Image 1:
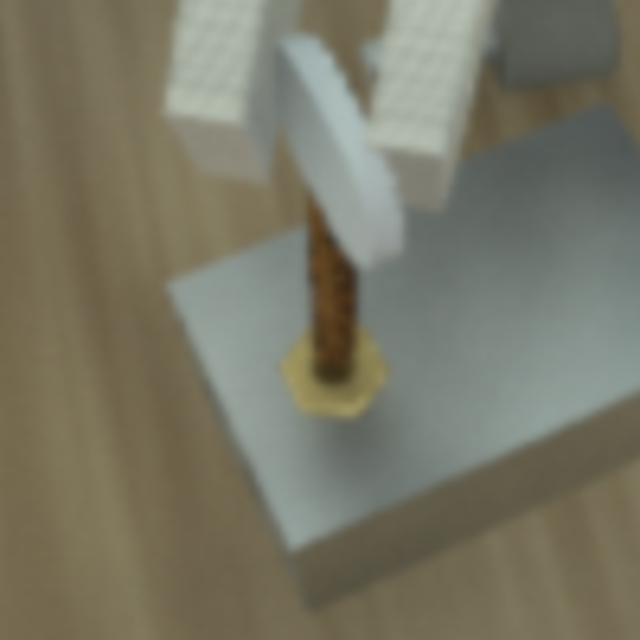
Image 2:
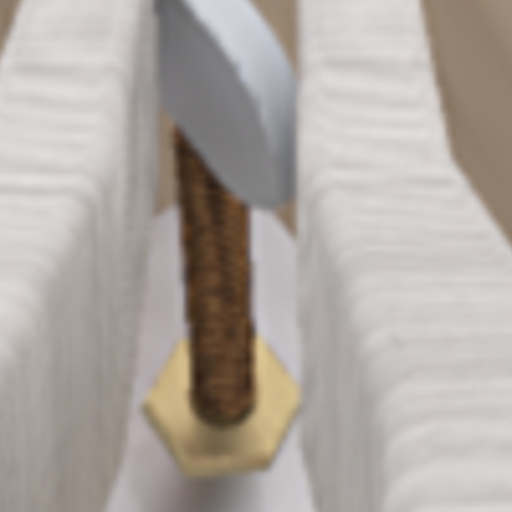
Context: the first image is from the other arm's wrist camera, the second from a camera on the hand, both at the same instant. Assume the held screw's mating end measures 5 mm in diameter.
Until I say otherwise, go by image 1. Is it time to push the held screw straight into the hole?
Not yet. Tilt the held screw's back end 3.4 deg left, pivoting on its tip. Shift the held screw 1 mm to the near side. Then guide it straight in.
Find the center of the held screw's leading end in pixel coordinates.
(334, 344)
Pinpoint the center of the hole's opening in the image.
(333, 365)
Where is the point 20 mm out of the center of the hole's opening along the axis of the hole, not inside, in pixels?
(320, 269)
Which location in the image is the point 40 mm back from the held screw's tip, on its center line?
(334, 121)
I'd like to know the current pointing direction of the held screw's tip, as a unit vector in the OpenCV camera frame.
[0.01, 0.47, 0.88]
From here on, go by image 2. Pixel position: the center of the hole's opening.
(223, 395)
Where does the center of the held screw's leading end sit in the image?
(223, 386)
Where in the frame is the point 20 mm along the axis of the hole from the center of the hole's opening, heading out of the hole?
(231, 226)
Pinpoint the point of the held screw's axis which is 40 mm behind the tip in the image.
(203, 18)
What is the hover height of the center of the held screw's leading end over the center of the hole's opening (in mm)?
3 mm
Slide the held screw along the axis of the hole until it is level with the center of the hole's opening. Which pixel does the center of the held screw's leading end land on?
(222, 408)
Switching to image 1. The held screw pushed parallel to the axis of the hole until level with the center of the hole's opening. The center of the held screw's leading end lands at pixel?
(335, 356)
